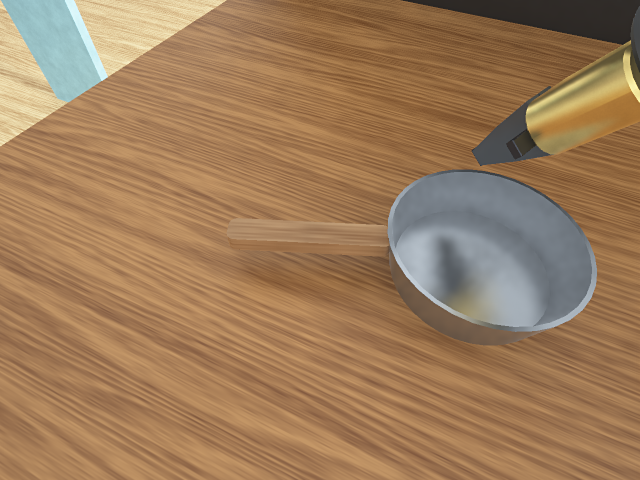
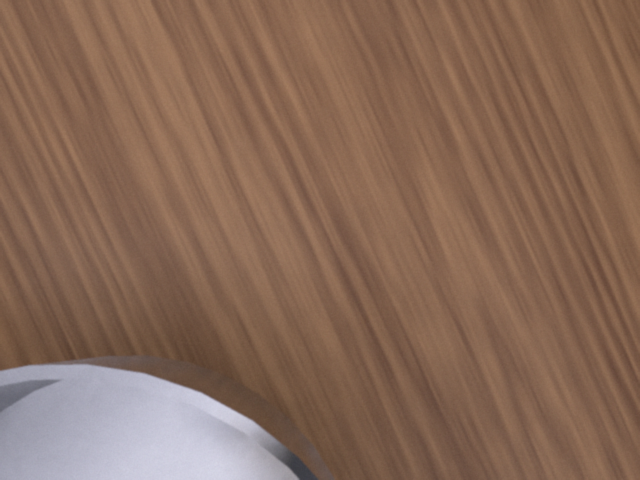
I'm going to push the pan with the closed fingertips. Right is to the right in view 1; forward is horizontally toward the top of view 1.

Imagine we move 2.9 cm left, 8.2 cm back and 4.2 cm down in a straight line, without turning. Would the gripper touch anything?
No.
